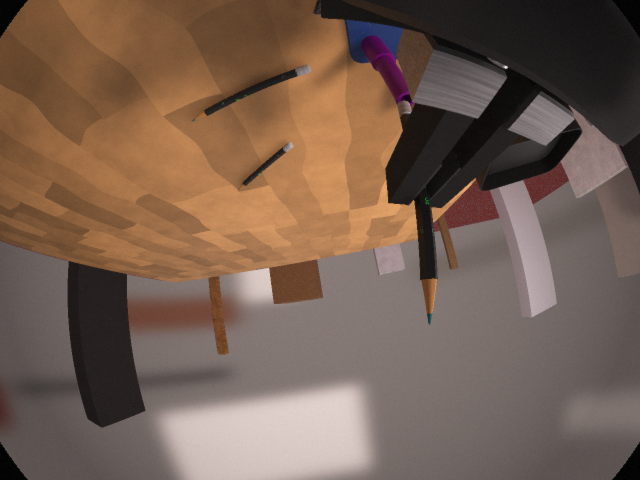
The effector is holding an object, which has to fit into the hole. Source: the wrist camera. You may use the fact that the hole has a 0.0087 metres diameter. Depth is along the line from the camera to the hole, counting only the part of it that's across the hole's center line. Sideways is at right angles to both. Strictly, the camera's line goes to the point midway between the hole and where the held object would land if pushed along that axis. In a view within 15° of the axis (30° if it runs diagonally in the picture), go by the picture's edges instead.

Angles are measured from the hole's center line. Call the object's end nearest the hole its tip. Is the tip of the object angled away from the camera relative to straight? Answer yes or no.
yes
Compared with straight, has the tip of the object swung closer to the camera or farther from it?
farther
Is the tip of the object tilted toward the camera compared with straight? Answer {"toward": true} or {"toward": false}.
{"toward": false}
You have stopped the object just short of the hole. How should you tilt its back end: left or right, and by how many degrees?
Right, 8.8°
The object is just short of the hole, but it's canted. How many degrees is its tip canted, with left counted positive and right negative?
-8.8°
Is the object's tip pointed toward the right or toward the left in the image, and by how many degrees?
Toward the right, 8.8°
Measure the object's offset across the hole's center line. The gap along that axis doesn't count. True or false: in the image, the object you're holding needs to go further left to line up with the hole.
False
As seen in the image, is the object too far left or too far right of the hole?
Too far left
